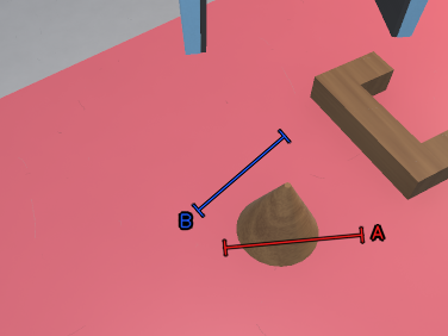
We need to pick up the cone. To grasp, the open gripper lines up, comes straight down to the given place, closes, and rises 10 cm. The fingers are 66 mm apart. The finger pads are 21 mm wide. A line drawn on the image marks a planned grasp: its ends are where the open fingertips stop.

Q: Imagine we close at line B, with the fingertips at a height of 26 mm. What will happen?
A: The fingers miss it, and close on air.
